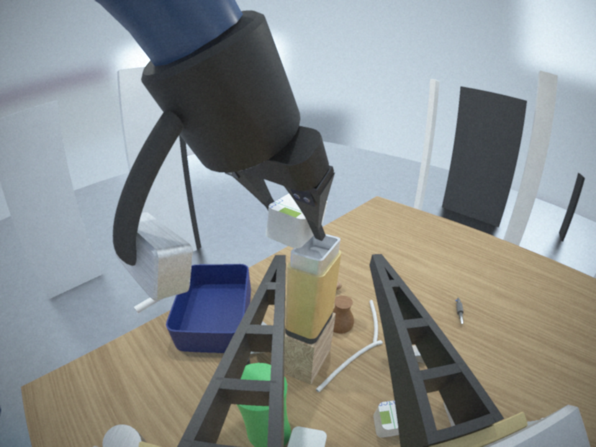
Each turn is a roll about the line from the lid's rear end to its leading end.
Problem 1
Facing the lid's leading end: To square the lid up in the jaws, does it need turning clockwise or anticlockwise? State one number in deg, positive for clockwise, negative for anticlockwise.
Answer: -9
